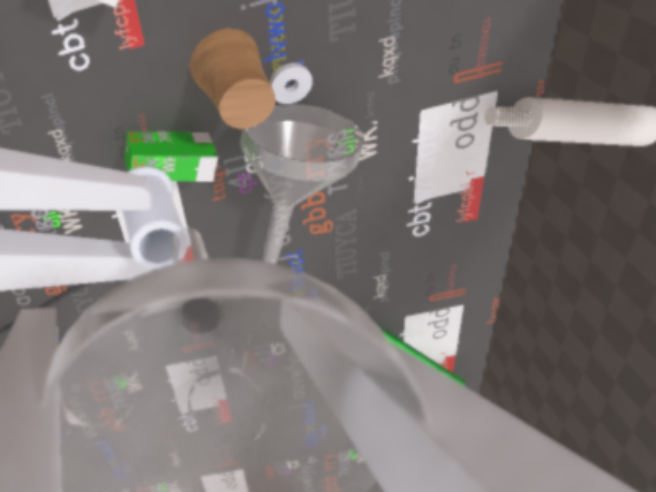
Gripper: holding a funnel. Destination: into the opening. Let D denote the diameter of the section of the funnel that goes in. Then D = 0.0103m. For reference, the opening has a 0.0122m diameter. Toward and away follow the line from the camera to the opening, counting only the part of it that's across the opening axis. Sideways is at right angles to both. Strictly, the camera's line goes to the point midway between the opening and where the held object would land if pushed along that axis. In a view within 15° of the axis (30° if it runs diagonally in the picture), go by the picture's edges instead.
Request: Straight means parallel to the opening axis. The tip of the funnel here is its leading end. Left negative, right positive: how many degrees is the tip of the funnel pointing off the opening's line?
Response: 4°
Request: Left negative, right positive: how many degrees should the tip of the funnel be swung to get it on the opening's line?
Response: -4°
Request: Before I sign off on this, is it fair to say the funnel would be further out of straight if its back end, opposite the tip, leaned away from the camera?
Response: No
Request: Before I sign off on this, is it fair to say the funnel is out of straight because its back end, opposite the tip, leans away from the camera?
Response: No
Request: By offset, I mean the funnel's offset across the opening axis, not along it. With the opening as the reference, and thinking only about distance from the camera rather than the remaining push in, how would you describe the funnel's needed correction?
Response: Further from the camera
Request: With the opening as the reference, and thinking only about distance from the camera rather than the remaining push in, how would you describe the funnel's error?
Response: Closer to the camera than the target
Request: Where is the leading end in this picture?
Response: (186,241)
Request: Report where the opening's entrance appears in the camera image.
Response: (159,246)
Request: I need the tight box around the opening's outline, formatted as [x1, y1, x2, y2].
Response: [138, 228, 180, 263]
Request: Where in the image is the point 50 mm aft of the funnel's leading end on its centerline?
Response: (203,336)
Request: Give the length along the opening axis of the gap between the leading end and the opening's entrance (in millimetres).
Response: 7 mm
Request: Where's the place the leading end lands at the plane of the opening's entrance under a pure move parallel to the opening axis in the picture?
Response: (182,229)
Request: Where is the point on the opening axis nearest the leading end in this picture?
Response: (163,259)
